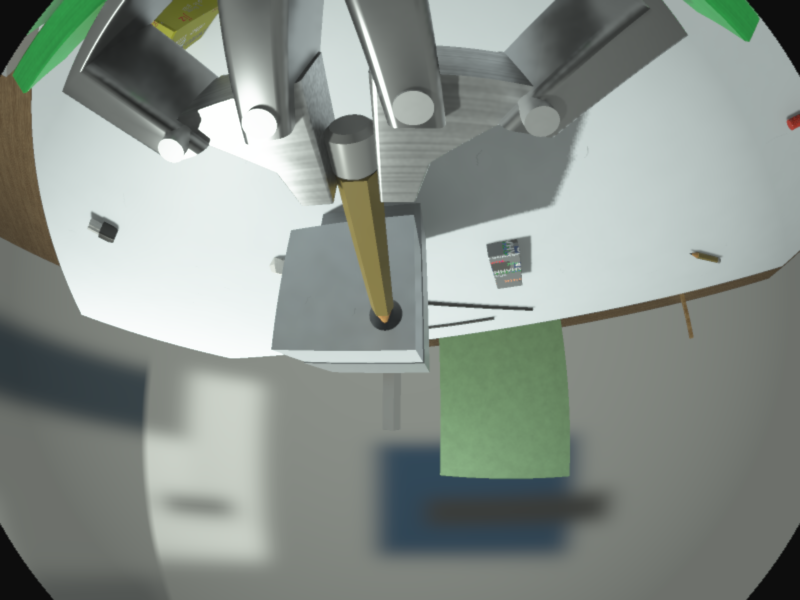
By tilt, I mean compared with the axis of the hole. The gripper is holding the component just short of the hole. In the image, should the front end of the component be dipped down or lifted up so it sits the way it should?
up
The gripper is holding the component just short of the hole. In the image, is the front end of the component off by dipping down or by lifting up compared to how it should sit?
down
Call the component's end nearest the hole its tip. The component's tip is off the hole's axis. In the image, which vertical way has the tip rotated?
Down
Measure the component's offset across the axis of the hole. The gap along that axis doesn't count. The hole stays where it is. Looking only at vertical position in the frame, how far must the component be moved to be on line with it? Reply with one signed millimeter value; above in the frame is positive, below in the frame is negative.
+4 mm
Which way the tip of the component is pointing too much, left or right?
It points too much to the left.
